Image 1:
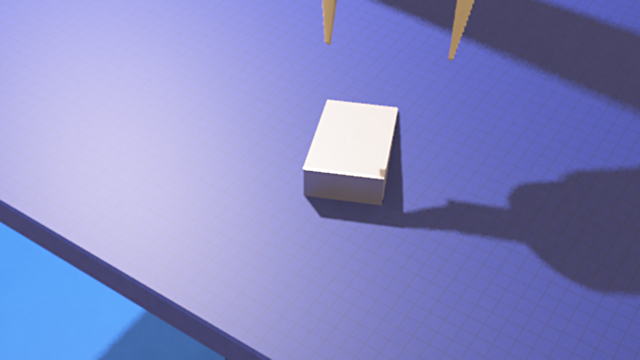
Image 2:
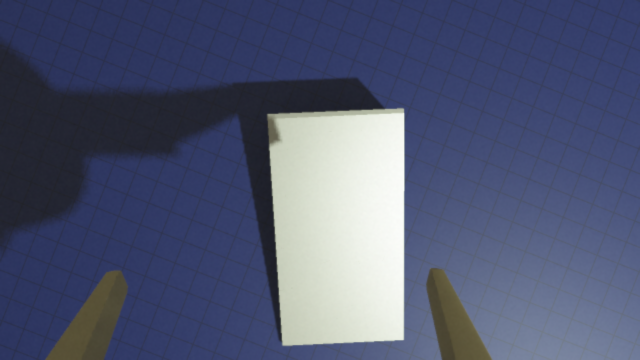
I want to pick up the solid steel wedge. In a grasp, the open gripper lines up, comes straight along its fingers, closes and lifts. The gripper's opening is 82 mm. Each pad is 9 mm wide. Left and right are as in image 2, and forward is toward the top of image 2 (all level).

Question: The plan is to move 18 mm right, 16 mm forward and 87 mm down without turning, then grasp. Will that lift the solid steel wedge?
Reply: Yes.
